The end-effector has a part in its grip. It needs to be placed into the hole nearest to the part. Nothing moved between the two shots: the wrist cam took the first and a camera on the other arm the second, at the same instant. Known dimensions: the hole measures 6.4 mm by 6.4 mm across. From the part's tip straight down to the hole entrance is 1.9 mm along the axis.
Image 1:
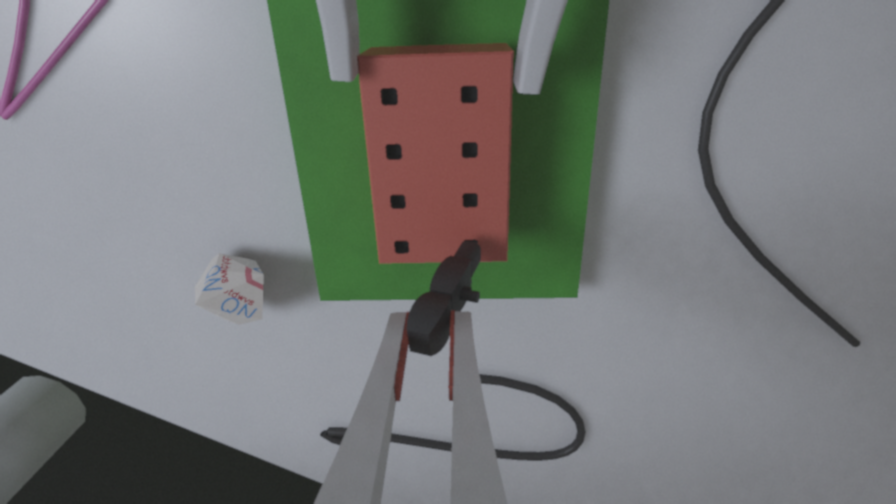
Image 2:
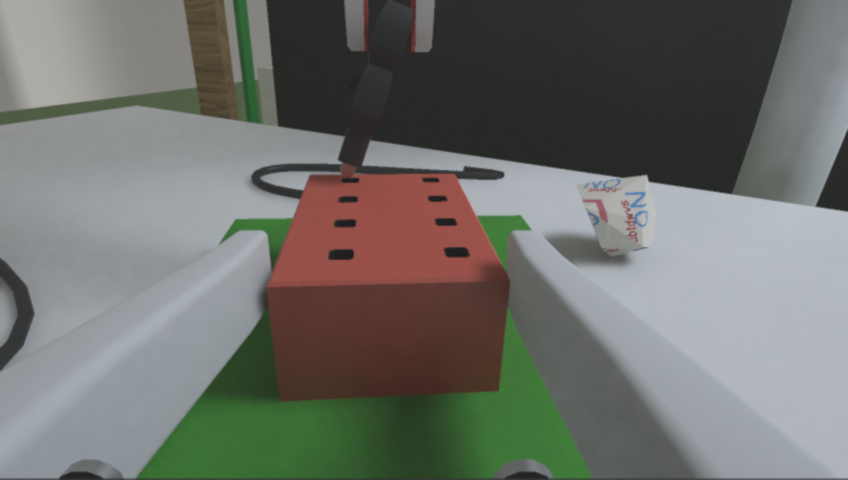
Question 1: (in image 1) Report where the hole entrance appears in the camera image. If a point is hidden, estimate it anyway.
(470, 246)
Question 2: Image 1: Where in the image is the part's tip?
(474, 245)
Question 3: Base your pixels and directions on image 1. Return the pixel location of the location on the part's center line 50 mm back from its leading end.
(433, 318)
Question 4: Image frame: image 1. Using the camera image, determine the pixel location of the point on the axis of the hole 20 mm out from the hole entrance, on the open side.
(471, 268)
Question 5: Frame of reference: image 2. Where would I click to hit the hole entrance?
(350, 180)
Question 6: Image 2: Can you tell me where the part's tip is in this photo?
(345, 176)
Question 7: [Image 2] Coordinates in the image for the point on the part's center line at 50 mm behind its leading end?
(387, 44)
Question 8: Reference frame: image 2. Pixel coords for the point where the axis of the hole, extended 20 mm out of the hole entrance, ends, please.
(348, 128)
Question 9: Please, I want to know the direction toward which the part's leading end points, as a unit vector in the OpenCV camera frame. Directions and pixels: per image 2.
[-0.34, 0.91, 0.24]
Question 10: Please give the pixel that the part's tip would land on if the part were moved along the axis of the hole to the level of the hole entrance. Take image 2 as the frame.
(345, 181)
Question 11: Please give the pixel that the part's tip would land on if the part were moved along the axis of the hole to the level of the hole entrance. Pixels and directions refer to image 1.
(474, 243)
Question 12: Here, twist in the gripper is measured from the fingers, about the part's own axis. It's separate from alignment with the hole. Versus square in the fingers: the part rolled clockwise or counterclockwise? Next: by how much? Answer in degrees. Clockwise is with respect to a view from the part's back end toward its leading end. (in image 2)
counterclockwise, 1 deg
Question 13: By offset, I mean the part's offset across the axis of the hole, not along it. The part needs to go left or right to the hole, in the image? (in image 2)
Right
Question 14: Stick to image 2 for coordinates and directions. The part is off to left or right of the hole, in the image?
Left
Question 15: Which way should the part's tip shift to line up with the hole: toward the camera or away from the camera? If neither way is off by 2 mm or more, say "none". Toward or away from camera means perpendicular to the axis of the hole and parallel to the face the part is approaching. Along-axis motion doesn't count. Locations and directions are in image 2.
none
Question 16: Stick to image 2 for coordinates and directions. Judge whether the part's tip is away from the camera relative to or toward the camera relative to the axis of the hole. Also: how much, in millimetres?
toward, 1.2 mm
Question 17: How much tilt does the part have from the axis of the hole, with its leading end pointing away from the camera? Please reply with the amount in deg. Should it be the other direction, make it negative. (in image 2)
-6
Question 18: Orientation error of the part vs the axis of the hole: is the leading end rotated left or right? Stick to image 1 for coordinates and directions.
right
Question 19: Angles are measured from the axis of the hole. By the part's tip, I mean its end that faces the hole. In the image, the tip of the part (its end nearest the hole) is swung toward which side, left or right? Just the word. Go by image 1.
right
